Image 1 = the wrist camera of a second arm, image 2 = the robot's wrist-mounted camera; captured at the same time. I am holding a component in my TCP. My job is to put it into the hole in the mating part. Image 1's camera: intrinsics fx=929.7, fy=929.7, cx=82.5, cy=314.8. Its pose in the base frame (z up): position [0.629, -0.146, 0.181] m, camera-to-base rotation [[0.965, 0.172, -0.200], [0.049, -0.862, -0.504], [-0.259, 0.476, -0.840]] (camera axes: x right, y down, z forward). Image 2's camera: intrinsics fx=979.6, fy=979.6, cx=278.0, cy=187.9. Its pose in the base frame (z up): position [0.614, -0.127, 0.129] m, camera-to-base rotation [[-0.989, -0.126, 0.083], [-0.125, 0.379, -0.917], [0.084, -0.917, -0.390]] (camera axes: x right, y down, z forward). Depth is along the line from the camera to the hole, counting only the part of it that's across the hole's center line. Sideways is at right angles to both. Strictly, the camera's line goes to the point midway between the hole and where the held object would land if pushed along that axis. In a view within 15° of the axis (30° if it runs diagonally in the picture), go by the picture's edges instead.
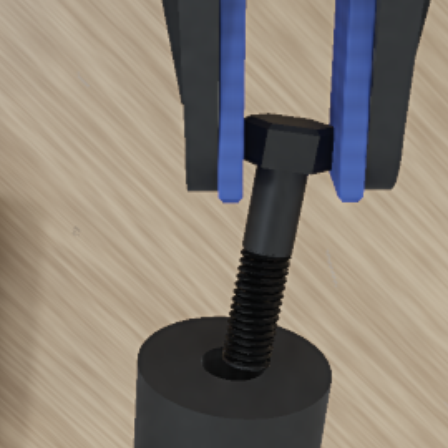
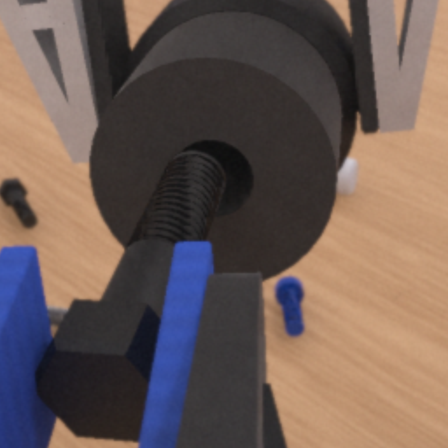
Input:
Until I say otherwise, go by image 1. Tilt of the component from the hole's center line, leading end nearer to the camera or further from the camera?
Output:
nearer

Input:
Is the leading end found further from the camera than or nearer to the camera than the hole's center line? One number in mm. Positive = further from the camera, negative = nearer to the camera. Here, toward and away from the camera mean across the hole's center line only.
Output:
-0.4

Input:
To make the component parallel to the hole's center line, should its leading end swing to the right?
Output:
yes

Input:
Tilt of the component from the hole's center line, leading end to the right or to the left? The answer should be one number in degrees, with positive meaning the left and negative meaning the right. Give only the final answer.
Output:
4
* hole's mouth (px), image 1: [233, 363]
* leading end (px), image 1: [245, 361]
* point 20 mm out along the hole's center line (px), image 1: [252, 176]
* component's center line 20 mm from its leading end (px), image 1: [283, 166]
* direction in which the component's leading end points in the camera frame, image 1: [-0.12, 0.93, 0.35]
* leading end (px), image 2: [196, 176]
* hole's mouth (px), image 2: [212, 178]
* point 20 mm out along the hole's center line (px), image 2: [164, 307]
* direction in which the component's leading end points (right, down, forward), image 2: [0.16, -0.53, 0.83]
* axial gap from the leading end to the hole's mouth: 0.6 mm
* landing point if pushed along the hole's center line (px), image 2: [197, 173]
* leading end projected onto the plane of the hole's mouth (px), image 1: [244, 366]
